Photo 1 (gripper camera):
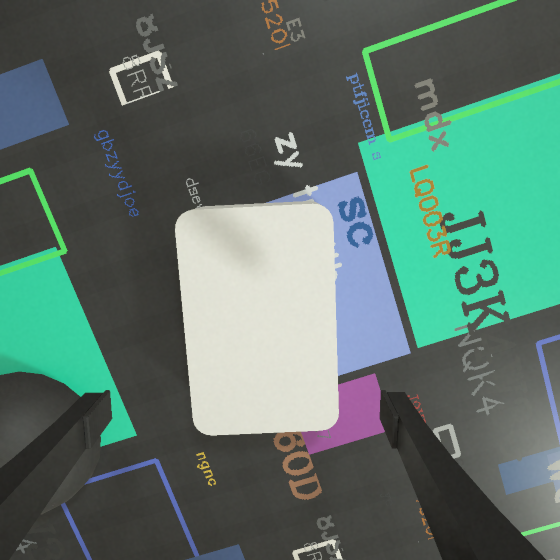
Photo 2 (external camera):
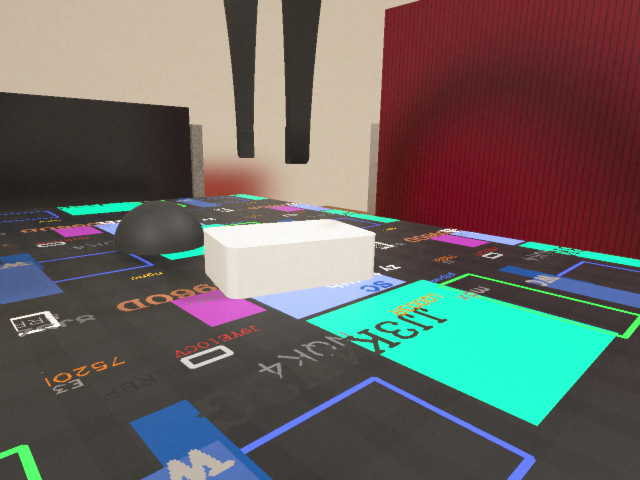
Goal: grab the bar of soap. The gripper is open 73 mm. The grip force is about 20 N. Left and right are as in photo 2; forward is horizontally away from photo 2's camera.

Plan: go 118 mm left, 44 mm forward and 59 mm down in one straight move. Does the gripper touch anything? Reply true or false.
true
